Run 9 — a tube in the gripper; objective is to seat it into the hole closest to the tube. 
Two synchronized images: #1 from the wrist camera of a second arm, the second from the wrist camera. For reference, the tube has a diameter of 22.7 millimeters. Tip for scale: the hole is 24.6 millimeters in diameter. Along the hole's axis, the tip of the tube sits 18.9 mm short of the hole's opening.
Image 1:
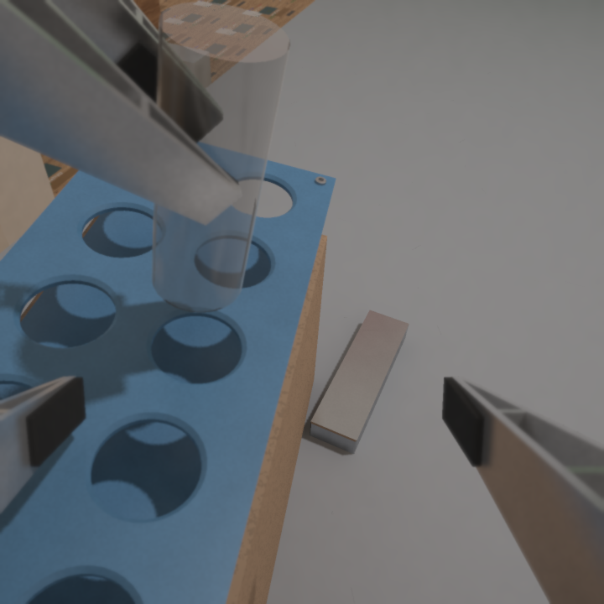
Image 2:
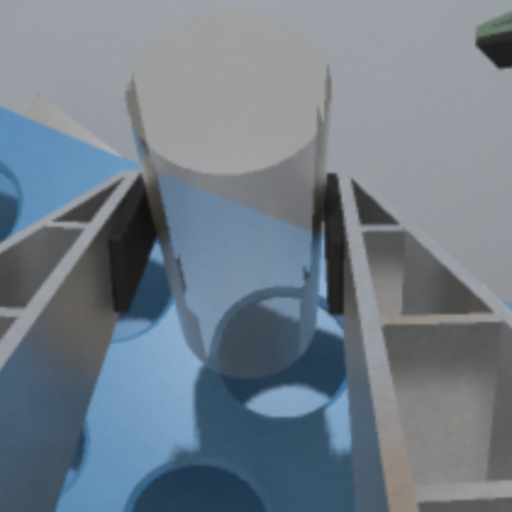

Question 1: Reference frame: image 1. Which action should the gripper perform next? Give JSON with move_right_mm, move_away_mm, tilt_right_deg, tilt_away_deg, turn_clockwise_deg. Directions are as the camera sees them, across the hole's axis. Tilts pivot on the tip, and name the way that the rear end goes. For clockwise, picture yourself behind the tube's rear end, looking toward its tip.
{"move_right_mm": 1.1, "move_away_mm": -5.3, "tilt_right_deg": -2, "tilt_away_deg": 0, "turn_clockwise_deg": 0}
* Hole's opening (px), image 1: [197, 343]
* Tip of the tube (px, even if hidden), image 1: [197, 281]
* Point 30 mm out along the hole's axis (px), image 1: [203, 264]
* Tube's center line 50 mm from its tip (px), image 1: [218, 100]
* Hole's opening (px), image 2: [283, 352]
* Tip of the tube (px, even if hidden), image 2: [248, 317]
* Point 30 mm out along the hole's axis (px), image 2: [279, 289]
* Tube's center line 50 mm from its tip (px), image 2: [233, 153]
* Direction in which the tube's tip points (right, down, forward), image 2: [-0.01, 0.64, 0.77]
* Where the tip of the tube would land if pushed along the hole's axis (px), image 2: [253, 353]
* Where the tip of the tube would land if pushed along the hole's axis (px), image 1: [194, 328]
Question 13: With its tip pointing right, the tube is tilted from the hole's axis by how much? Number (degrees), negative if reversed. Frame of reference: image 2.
-0.9
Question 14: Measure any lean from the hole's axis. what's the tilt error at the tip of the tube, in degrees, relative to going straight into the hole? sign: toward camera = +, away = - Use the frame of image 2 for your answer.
+1.7°
